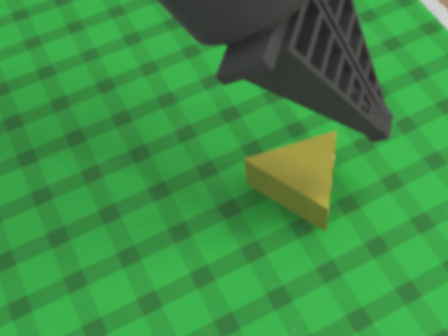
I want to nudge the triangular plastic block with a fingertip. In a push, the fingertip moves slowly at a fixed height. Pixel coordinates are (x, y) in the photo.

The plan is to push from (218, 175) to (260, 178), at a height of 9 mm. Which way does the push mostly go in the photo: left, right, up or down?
right

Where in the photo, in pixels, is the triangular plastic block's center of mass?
(302, 177)

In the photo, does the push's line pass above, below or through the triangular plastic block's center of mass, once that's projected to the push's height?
Through it

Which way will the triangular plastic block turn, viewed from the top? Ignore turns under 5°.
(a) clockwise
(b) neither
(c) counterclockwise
b
